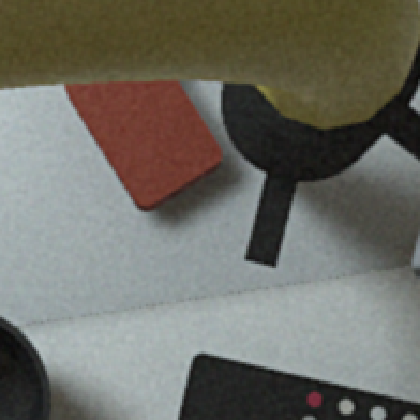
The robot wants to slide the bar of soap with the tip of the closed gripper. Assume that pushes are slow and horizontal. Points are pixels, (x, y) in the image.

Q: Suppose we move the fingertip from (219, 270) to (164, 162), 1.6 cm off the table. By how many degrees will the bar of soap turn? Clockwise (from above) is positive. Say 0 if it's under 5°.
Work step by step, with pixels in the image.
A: In the image, it goes mostly up.
The center of mass is at (143, 123).
The push's line passes through the center of mass.
Pushing up, through the center of mass, slides it with almost no turn.
Answer: 0
